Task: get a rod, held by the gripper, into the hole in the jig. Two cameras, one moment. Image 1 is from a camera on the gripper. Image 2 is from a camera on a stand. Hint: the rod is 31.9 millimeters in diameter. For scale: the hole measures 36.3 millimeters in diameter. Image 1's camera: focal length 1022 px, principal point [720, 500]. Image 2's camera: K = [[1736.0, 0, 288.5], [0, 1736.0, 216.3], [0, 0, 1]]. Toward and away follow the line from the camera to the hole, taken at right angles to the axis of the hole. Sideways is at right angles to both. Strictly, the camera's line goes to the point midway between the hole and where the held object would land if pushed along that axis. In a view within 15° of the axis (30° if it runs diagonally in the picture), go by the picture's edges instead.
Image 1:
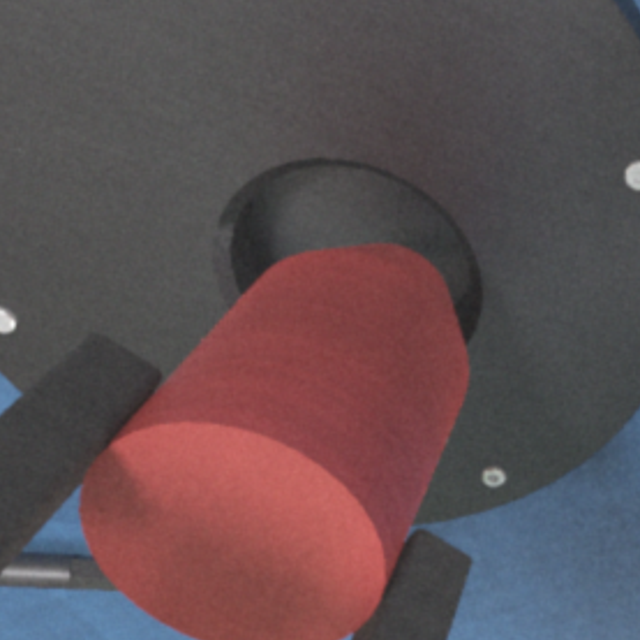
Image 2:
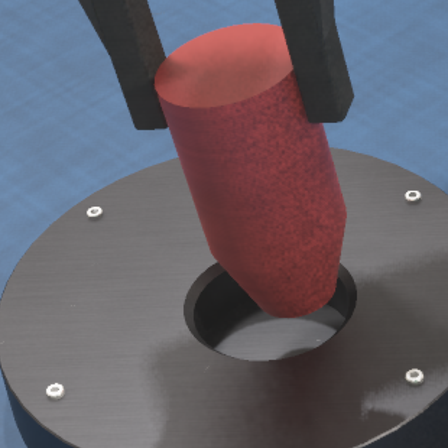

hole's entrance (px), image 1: [351, 283]
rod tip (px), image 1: [392, 298]
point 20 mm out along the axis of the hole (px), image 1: [326, 353]
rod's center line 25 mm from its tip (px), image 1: [343, 376]
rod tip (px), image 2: [297, 292]
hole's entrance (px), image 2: [270, 300]
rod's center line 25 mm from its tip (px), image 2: [270, 206]
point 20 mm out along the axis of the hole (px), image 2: [260, 233]
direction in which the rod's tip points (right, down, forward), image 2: [0.24, 0.79, 0.57]
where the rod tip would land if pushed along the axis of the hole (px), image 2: [297, 296]
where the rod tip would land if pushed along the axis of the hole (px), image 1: [393, 293]

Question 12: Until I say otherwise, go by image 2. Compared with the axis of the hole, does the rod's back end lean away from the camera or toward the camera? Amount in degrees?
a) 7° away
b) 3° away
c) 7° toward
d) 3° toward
b

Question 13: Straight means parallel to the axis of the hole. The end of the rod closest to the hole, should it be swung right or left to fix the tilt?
It should be swung left.

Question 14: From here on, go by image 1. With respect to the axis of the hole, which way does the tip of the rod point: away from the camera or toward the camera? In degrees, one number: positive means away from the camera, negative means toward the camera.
2

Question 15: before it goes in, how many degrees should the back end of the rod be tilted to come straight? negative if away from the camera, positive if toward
-2°
